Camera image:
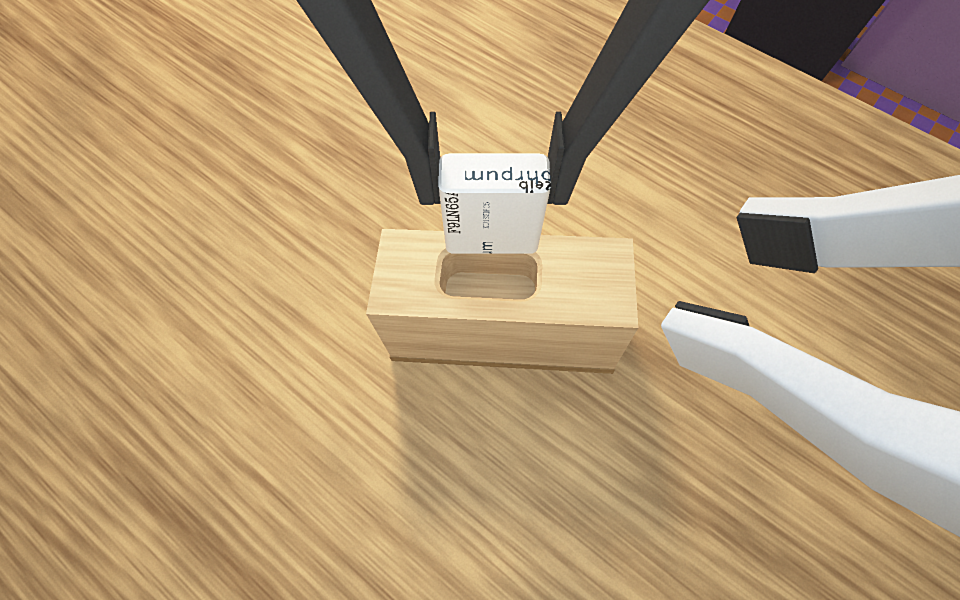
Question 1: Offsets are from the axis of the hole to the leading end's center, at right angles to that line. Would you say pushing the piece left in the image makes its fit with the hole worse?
No
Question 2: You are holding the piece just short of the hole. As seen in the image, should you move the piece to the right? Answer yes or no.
No
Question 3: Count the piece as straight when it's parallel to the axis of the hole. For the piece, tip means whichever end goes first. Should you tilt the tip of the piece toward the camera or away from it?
toward
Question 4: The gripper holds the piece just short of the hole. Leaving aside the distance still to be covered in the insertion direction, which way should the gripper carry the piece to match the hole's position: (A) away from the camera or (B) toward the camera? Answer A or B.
A
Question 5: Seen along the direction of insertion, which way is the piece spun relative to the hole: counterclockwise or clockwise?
It's spun counterclockwise.
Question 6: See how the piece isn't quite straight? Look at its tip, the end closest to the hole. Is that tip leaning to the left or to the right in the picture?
Left
